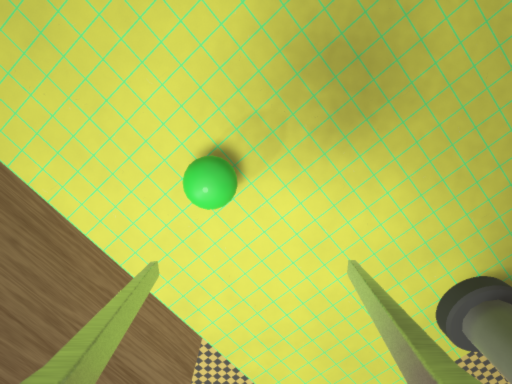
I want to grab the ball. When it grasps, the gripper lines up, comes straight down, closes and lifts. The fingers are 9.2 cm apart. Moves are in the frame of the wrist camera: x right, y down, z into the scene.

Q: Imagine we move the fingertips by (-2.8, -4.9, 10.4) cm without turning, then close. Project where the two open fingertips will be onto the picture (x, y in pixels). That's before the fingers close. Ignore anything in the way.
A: (172, 178) and (274, 177)

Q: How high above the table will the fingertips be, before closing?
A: 3.0 cm

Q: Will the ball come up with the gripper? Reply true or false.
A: true

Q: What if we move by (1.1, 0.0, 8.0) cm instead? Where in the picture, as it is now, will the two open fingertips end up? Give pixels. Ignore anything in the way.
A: (210, 238) and (325, 237)

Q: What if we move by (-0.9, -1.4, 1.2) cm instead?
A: (150, 235) and (323, 233)
